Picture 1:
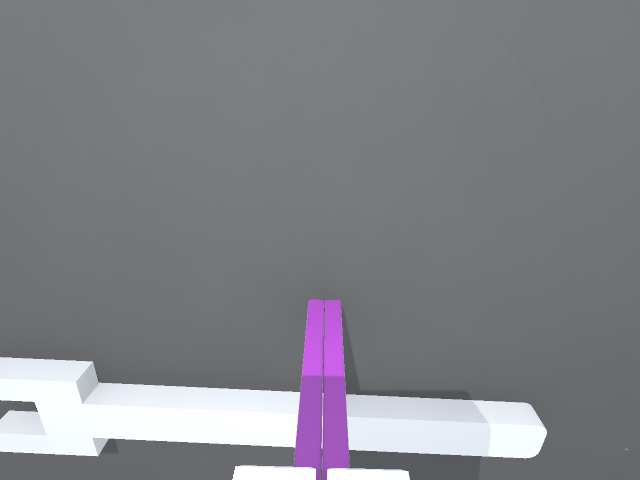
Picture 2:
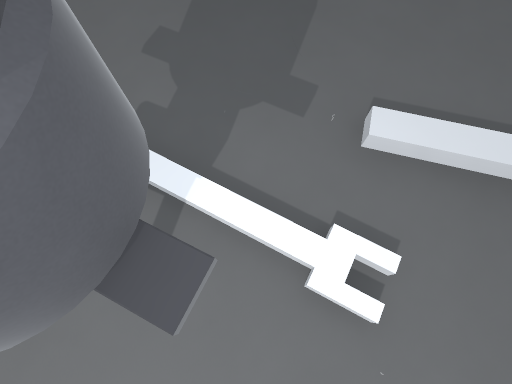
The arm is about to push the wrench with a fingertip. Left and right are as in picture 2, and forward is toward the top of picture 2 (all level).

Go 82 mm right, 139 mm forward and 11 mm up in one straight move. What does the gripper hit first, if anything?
The wrench
